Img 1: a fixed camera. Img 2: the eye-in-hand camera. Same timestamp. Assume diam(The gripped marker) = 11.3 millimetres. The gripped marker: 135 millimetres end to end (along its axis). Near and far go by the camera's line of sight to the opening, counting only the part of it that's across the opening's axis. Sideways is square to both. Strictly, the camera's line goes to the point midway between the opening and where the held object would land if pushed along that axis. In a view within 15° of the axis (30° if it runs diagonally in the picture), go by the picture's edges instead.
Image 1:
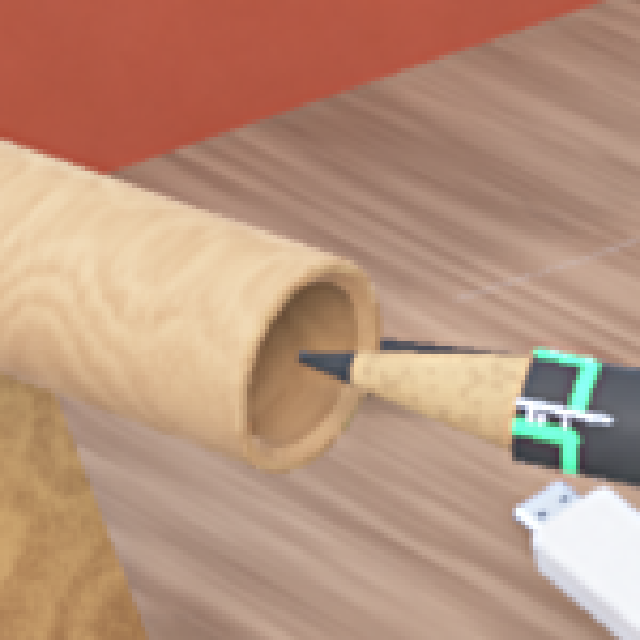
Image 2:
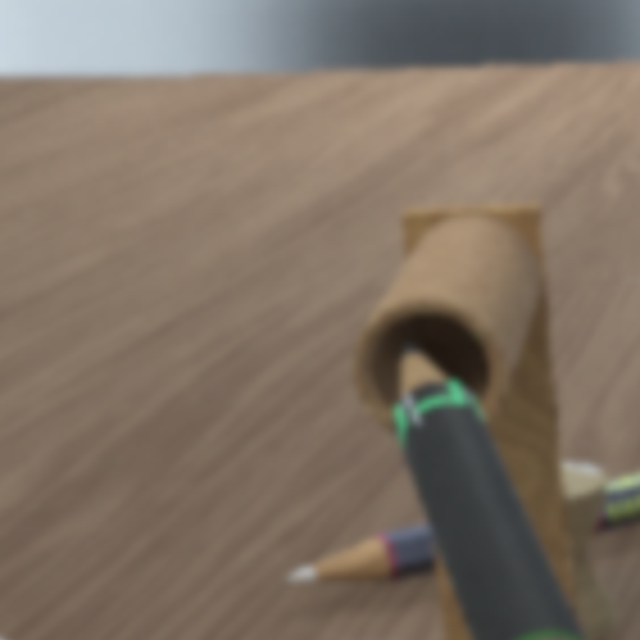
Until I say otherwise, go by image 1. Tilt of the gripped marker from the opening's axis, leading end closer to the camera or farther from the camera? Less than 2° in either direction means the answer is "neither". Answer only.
Closer

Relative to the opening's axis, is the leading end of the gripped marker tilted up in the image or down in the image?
Down

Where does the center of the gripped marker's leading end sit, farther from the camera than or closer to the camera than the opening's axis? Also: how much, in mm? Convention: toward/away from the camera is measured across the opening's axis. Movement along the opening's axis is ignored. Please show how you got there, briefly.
Image 1: leading end at [299, 356], opening at [312, 367]
Image 2: leading end at [407, 346], opening at [429, 372]
Let g be the gap along the axis, d the offset away from image 1's camera, and s the offset downward in image 1
s ≈ -0.6 mm
In image 1 it looks -1.5 mm out along the axis: 0.84 g + 0.54 d = -1.5
In image 2 it looks -4.3 mm across the axis (right is positive): 0.91 d - 0.41 s = -4.3
Solving: g = 1.4 mm, d = -5.0 mm
=> Closer, 5.0 mm
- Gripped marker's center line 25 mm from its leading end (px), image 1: [554, 410]
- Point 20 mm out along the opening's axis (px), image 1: [482, 429]
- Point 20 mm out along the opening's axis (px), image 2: [407, 417]
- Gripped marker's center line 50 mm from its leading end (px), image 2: [479, 523]
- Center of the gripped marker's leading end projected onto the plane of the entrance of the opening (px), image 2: [409, 344]
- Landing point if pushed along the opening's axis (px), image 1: [287, 352]
